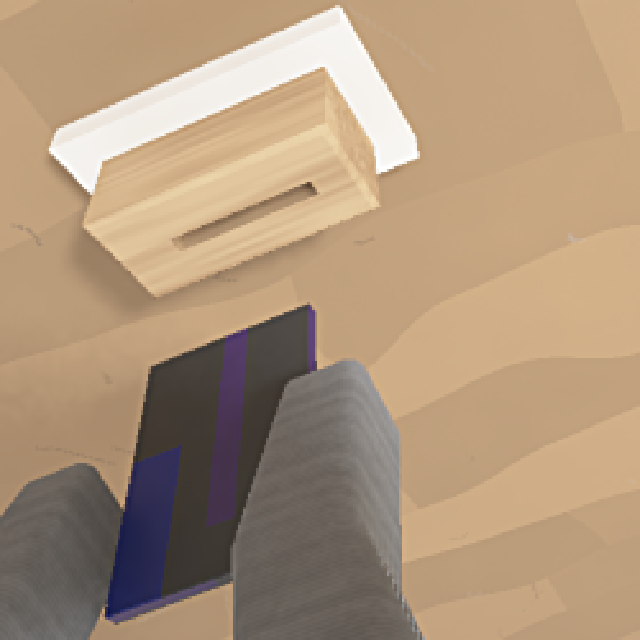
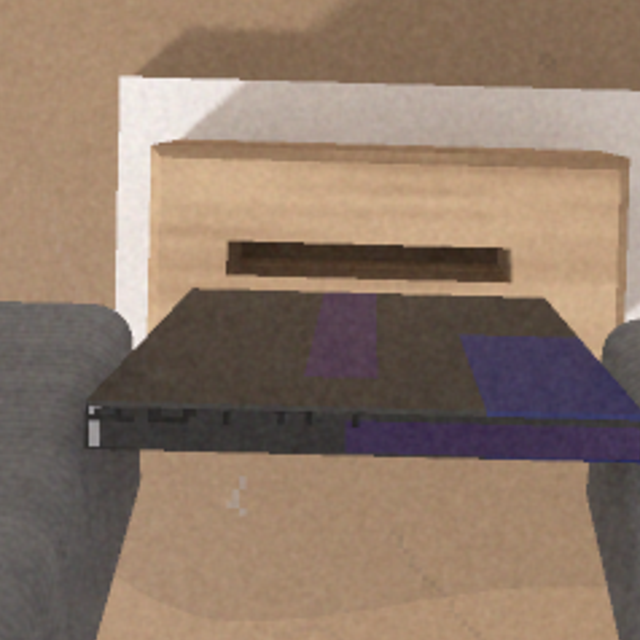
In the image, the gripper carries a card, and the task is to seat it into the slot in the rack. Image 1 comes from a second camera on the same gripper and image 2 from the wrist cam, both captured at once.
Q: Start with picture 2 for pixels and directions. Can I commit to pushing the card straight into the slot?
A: Yes. It's lined up and straight, so guide it straight in.
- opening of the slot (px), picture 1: (244, 216)
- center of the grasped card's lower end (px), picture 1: (233, 338)
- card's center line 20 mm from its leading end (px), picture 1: (220, 477)
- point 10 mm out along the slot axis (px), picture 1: (239, 263)
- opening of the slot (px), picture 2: (369, 261)
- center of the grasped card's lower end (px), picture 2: (368, 307)
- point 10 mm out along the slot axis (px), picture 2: (369, 278)
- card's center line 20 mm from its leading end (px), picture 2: (366, 371)
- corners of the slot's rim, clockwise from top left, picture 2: (227, 240), (512, 248), (511, 283), (226, 275)
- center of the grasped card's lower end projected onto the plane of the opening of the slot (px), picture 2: (369, 261)
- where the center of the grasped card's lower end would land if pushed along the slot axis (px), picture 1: (244, 216)
